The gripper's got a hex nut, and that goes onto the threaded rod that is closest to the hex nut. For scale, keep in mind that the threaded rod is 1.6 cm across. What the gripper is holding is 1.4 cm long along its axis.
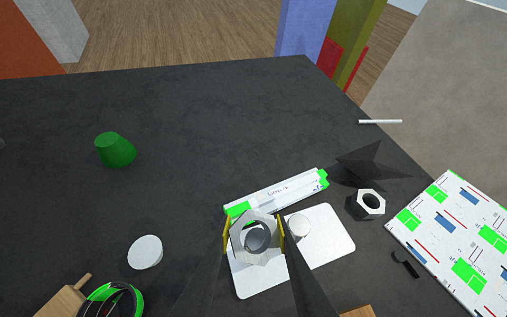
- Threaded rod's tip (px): x=257, y=239
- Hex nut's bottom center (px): x=251, y=235
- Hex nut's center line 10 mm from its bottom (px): x=254, y=236
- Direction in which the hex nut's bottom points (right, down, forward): [-0.18, 0.32, 0.93]
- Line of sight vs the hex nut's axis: 10°
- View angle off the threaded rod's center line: 15°
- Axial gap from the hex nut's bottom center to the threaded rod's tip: 7.2 mm
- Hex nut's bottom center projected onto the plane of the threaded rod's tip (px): x=250, y=238
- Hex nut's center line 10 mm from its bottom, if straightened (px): x=252, y=230
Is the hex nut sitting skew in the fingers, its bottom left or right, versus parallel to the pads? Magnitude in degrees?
Left, 10°
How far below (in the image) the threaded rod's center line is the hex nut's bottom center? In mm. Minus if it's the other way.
-0.5
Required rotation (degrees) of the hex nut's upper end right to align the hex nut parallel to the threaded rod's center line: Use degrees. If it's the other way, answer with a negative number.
-6
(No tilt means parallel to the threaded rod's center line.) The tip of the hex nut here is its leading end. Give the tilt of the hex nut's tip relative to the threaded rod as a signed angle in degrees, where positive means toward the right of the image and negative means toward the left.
-6°
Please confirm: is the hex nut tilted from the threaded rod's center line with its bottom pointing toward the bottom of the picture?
No
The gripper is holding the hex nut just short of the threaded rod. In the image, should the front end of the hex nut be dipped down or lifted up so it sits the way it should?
down
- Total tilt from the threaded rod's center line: 19°
